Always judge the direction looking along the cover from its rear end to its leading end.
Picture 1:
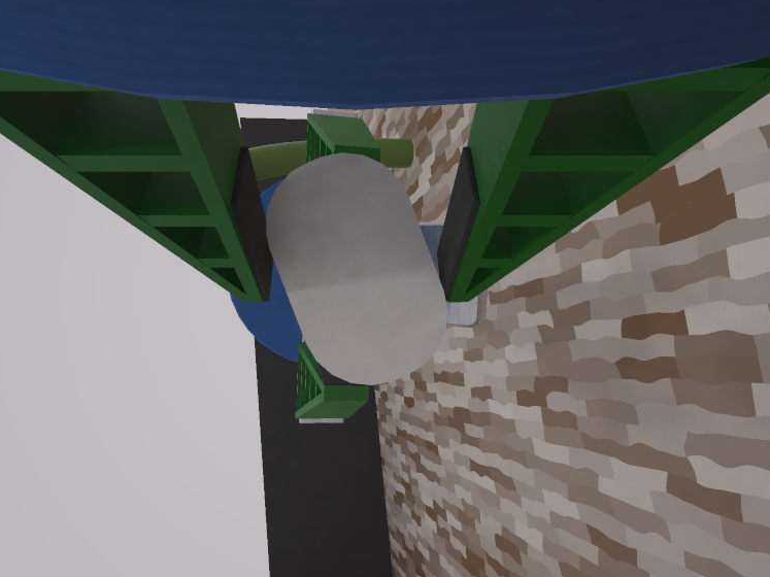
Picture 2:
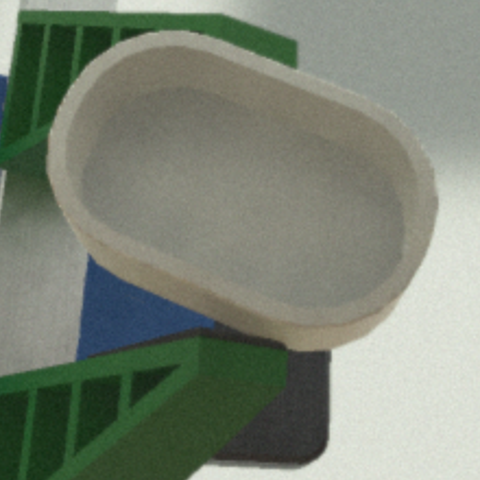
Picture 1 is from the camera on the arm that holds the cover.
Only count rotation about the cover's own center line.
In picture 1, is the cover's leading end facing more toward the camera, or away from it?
away
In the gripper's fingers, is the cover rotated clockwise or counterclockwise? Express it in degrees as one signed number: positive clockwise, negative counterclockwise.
-20.8
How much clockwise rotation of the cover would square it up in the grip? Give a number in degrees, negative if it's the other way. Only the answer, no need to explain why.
+20.8
